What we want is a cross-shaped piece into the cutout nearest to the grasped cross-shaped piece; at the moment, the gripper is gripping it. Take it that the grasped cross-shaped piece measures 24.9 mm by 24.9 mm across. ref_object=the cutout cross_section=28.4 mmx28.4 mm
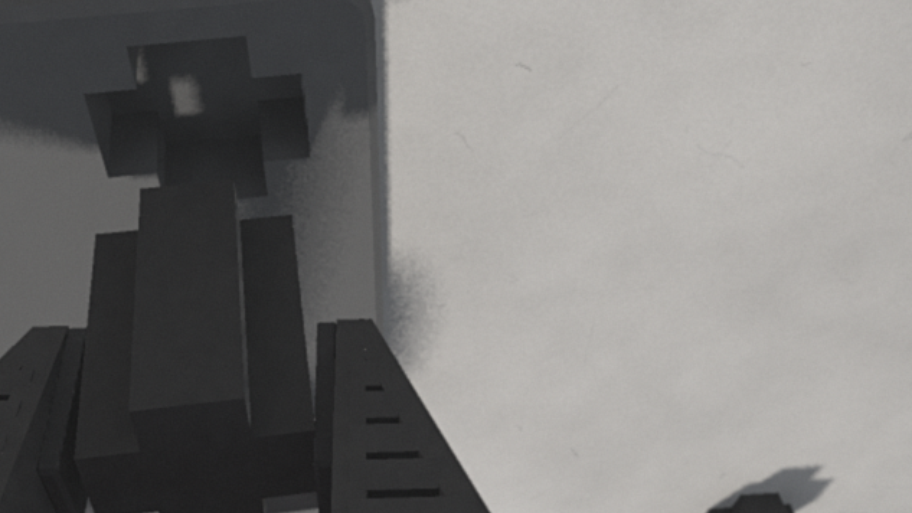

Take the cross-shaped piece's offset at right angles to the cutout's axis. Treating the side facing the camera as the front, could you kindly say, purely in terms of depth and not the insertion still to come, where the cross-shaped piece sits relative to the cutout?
Behind it

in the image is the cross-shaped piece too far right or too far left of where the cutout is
too far left

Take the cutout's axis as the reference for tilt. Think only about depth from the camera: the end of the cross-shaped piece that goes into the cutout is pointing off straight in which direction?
Away from the camera

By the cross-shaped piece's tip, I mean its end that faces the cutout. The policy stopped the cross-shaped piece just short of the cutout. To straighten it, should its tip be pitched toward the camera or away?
Its tip should be pitched toward the camera.

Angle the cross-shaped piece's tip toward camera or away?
toward
